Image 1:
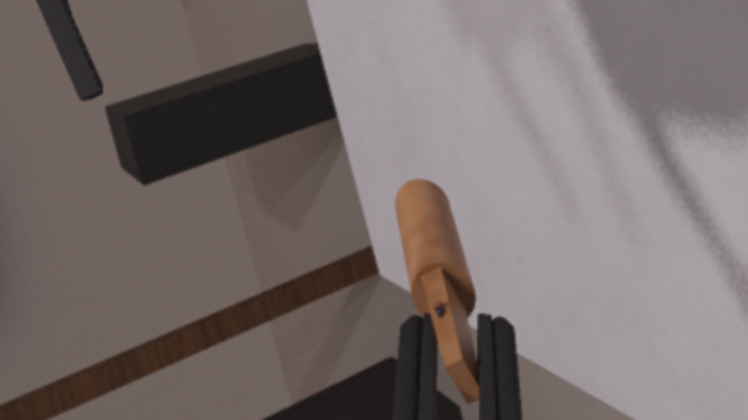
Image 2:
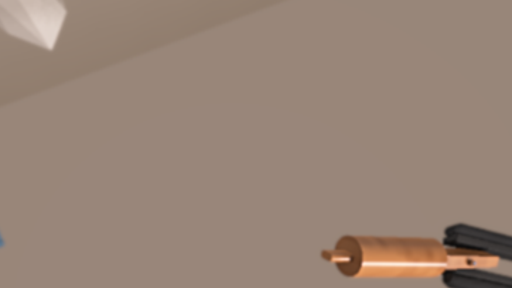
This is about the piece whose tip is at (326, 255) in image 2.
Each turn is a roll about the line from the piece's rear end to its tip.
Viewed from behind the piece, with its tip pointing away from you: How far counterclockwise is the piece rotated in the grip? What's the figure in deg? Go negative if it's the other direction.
25

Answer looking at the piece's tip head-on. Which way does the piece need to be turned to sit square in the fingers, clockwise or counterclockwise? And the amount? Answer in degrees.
counterclockwise, 25°
